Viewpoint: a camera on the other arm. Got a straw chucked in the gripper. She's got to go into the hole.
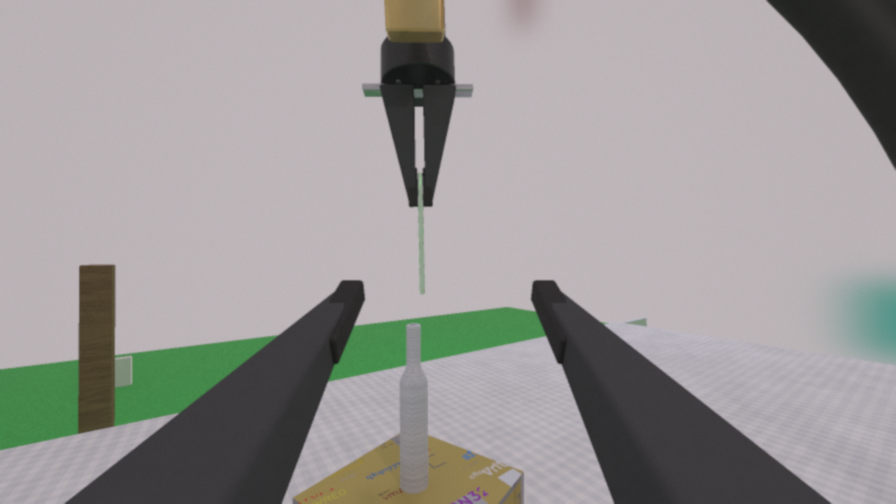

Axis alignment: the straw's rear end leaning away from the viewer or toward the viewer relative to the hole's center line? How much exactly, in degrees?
away, 6 deg
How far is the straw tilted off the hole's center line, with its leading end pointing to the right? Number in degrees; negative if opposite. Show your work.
Leading end at (422, 294)
50 mm back along its center line: (421, 235)
If it were straight, that would be at (422, 234)
The difference has a component of 0.7 px to the left
At about 1.18 px/mm, that's 0.7 / 1.18 = 0.6 mm
Its rear end leans asin(0.6 / 50) = 1° that way, so its leading end points to the right
Answer: +1
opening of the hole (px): (413, 324)
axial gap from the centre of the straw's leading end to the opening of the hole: 24.3 mm
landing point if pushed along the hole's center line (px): (422, 323)
